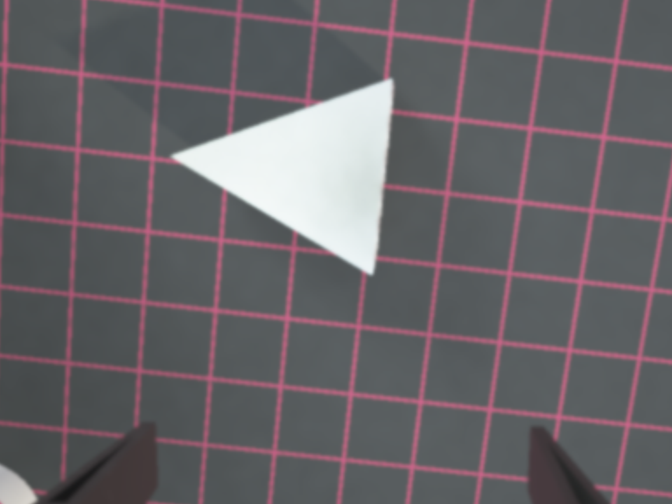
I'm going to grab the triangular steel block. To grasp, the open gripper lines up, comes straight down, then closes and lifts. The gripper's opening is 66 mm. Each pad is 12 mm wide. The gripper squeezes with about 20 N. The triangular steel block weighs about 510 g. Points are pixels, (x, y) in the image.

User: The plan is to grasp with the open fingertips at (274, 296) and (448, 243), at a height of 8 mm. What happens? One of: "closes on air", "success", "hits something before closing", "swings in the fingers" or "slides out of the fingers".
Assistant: slides out of the fingers
